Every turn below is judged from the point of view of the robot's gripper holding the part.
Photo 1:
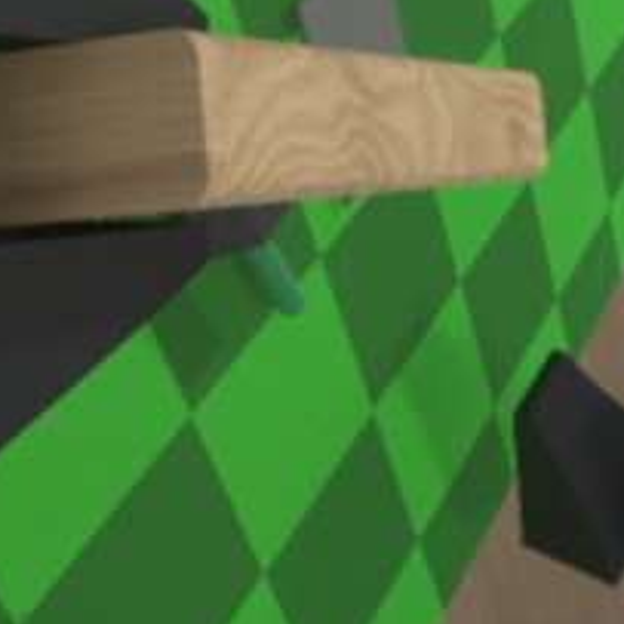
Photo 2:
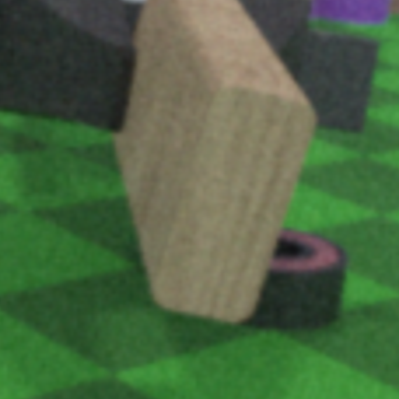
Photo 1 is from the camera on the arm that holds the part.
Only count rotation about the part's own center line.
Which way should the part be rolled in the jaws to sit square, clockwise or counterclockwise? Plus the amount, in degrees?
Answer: 5.6° clockwise
